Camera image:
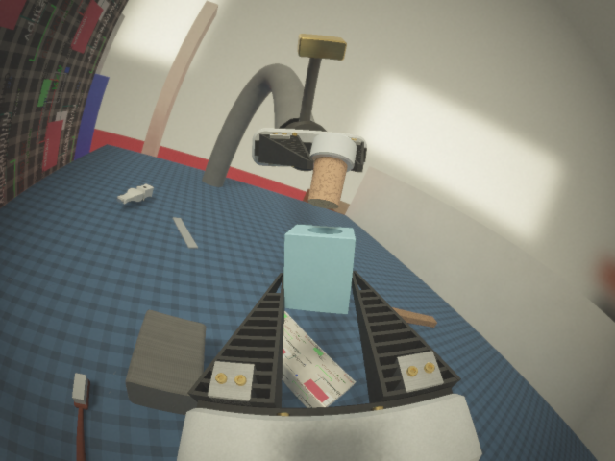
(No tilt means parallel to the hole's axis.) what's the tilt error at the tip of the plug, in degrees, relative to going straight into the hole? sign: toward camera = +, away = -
+20°

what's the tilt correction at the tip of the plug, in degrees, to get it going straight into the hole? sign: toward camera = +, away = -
-20°

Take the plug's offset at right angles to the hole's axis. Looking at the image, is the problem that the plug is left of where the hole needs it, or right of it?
It's left of it.

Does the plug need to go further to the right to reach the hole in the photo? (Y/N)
Y

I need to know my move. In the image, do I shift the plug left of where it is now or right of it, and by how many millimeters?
Right of it, 2 mm

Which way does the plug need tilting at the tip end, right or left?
Right

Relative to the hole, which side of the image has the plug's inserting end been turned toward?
Left

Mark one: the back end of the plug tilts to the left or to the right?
right
